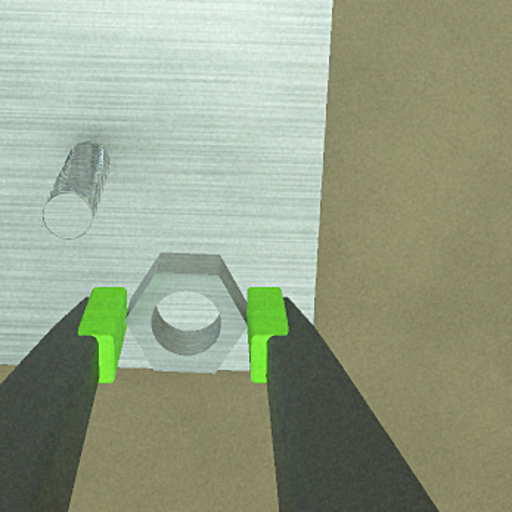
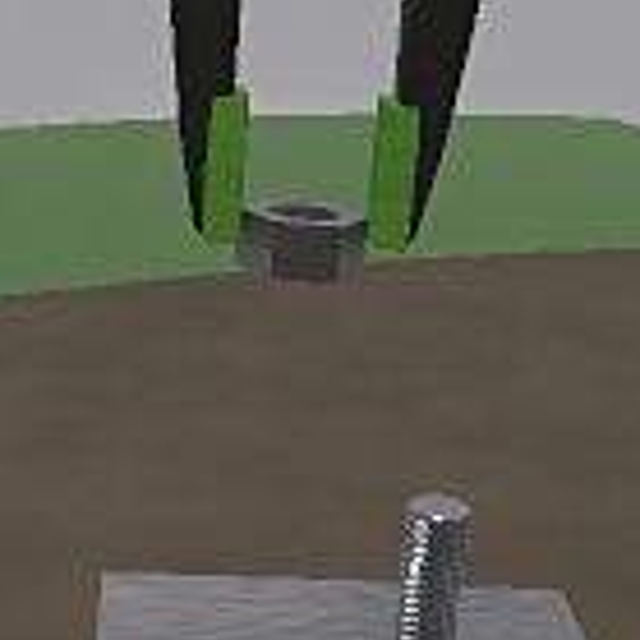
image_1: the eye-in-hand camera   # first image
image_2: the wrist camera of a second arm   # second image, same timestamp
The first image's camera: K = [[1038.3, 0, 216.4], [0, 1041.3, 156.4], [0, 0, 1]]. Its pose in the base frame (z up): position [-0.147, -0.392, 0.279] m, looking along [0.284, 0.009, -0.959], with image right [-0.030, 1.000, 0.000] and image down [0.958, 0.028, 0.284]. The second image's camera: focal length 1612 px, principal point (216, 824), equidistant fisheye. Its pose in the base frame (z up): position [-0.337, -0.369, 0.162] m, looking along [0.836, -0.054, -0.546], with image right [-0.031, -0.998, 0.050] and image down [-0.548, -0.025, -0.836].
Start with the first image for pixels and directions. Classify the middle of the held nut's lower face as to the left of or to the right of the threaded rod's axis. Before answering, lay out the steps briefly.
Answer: Leading end at (189, 300), threaded rod at (67, 216)
Gap along the axis ≈ 42.6 mm
Pushed straight on, it lands at (193, 222)
Its miss has a component of 124.6 px right
Scale that way ≈ 4.39 px/mm
Offset = 124.6 / 4.39 = 28.4 mm
Answer: Right
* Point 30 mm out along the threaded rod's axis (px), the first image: (46, 267)
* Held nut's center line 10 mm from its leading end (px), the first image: (186, 323)
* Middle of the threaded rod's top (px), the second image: (440, 506)
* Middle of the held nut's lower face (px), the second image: (298, 269)
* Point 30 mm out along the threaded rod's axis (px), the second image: (458, 349)
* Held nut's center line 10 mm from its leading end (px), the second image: (304, 213)
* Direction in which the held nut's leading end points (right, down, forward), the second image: [-0.08, 0.83, 0.55]
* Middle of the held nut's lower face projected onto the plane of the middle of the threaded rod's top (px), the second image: (282, 497)
